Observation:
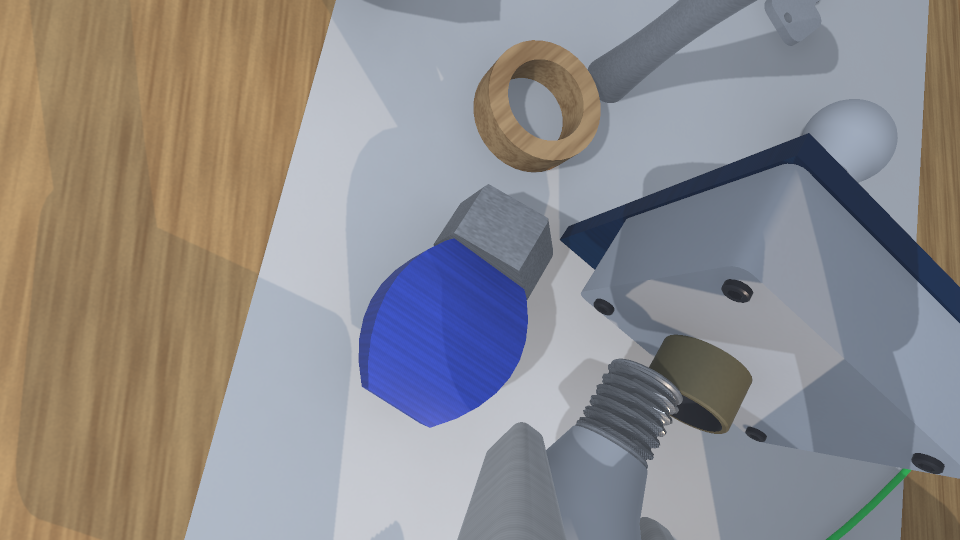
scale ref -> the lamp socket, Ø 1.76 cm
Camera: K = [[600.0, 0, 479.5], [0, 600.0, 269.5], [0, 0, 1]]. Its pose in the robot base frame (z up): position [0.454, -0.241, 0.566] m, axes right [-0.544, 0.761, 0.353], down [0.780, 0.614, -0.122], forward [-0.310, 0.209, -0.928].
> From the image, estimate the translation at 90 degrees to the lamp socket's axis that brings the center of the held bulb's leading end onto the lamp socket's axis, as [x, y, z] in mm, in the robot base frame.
[0.0, 11.2, -0.6]

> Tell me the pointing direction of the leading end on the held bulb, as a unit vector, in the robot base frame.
[-1.00, 0.00, 0.00]

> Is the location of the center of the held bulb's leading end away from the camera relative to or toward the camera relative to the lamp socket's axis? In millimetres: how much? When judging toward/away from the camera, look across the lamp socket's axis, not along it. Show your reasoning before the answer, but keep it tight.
Leading end at (647, 379), lamp socket at (681, 408)
Gap along the axis ≈ 0.2 mm
Pushed straight in, it lands at (647, 379)
Its miss has a component of 9.4 px toward the camera
Scale that way ≈ 1.38 px/mm
Offset = 9.4 / 1.38 = 6.8 mm
Answer: Toward, 6.8 mm

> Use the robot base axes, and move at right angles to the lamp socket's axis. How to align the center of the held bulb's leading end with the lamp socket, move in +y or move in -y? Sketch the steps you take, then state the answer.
Move right ≈ 8.9 mm, along [0.00, 0.83, 0.56]
Move away from the camera ≈ 6.8 mm, along [0.00, 0.56, -0.83]
y: 8.9 × 0.83 + 6.8 × 0.56 = 11.2 mm
Answer: +y

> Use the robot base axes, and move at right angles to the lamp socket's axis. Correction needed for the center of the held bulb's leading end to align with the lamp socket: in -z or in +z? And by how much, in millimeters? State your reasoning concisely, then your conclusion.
Move right ≈ 8.9 mm, along [0.00, 0.83, 0.56]
Move away from the camera ≈ 6.8 mm, along [0.00, 0.56, -0.83]
z: 8.9 × 0.56 + 6.8 × -0.83 = -0.7 mm
Answer: -z, 0.7 mm

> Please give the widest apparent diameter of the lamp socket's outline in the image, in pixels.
87 px

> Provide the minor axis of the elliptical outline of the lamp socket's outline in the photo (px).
23 px

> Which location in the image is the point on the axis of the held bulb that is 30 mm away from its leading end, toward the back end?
(577, 506)

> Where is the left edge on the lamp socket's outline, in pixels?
(644, 388)

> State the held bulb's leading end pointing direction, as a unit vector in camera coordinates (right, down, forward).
[0.54, -0.78, 0.31]

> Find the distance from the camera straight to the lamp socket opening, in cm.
14.1 cm

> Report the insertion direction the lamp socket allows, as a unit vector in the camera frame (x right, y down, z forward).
[0.54, -0.78, 0.31]

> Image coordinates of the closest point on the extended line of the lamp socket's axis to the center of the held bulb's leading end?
(681, 409)
